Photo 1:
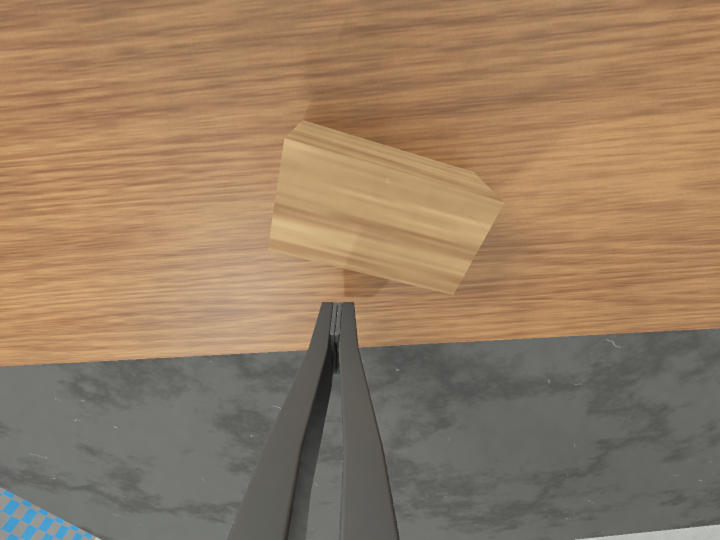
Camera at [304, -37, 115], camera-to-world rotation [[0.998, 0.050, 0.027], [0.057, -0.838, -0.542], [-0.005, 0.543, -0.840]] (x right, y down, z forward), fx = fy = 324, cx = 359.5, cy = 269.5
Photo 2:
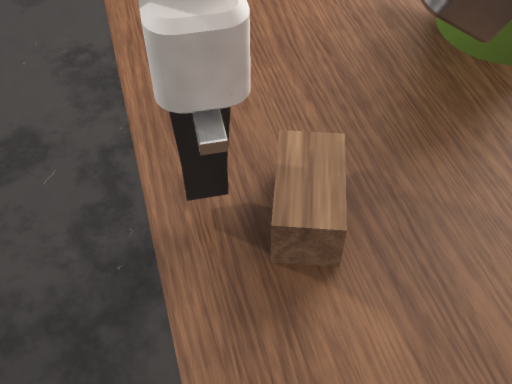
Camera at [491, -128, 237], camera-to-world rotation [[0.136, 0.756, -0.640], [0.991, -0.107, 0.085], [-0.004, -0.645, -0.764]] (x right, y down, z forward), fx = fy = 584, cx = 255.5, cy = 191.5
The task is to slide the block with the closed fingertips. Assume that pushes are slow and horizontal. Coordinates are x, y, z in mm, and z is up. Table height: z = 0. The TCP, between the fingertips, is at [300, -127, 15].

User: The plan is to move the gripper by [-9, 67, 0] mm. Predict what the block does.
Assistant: It slides, and turns clockwise by about 50° (seen from above).
